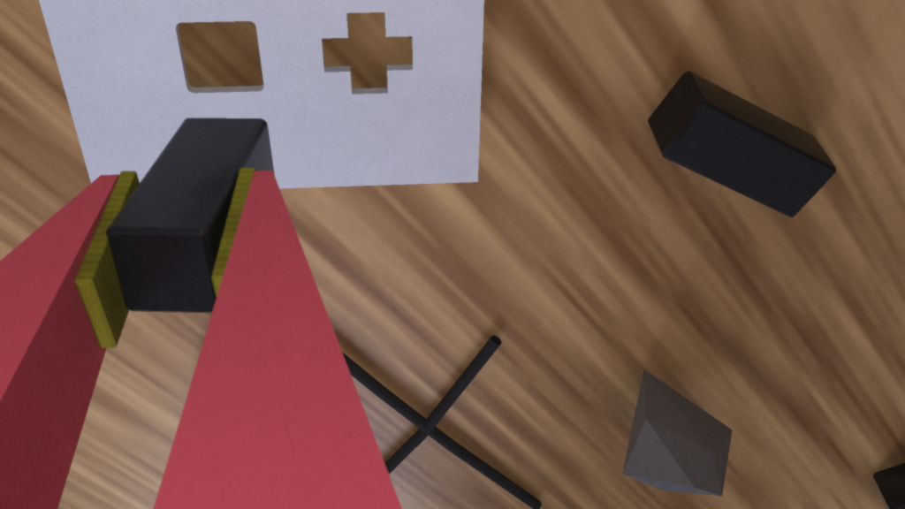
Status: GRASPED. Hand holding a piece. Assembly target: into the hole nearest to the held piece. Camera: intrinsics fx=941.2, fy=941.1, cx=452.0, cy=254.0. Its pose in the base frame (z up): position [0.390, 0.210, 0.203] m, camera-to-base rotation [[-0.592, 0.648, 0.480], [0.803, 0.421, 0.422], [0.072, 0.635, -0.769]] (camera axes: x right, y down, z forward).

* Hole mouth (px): (220, 57)
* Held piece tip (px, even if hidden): (231, 154)
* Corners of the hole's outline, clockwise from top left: (174, 22), (255, 20), (264, 91), (187, 93)
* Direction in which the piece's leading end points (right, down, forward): [0.06, -0.55, 0.84]
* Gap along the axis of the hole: 24.9 mm
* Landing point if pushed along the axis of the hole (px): (245, 83)
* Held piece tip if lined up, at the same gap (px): (203, 127)
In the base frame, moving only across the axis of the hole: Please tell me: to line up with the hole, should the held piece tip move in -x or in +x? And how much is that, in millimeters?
-x, 2.3 mm
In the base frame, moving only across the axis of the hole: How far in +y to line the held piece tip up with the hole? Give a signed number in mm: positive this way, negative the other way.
-6.6
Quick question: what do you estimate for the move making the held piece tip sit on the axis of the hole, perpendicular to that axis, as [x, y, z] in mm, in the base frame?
[-2.3, -6.6, 0.0]
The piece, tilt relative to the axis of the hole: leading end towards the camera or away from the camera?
Away
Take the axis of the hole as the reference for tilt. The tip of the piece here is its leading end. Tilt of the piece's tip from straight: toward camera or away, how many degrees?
Away, 4°
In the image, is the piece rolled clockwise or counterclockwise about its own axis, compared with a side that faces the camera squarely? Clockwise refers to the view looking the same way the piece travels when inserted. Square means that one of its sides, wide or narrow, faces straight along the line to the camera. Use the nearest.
Counterclockwise
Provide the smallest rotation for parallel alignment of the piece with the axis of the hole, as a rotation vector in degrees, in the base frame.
[-10, 1, 0]
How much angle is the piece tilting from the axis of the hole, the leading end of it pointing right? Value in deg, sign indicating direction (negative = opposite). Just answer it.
9
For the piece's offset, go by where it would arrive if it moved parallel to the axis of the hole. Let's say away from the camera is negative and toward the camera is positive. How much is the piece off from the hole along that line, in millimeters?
-4.2 mm
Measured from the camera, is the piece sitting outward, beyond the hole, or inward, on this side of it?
Outward
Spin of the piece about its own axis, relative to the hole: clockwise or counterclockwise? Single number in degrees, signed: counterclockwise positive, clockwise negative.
2
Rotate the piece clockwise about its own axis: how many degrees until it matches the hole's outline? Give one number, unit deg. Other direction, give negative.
2
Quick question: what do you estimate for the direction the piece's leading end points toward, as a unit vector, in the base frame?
[0.01, 0.17, -0.98]
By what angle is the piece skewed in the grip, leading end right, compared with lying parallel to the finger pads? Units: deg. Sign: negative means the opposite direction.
4
